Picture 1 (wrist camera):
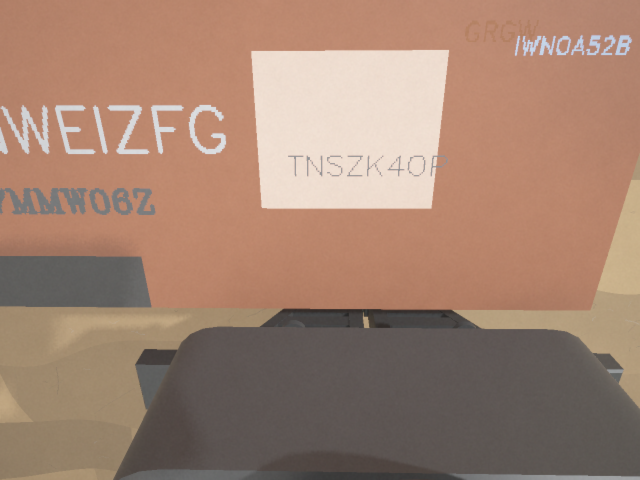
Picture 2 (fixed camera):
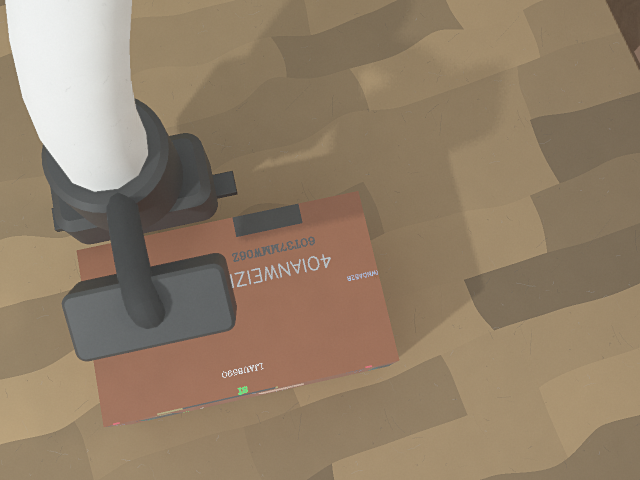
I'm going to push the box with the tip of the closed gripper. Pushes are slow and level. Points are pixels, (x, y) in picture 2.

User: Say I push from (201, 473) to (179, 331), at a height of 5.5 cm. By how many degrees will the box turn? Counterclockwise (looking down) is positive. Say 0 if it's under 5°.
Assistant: -19
